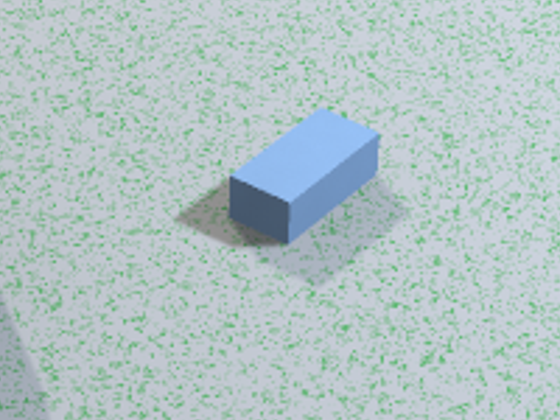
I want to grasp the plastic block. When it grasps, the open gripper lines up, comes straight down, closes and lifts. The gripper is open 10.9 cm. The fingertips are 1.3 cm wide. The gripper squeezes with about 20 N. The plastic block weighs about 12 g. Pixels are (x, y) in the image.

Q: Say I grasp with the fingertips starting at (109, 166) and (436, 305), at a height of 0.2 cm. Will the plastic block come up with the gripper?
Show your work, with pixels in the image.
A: Way in: clear.
The fingers overlap it by 1.2 cm from their tips.
Width at the pads: 2.0 cm
Once gripped, the pads press on it head-on.
Weight: about 12 g
Center of mass: (304, 174), 2.0 cm horizontally from the middle of where it's gripped
The pads can hold that.
Answer: Yes
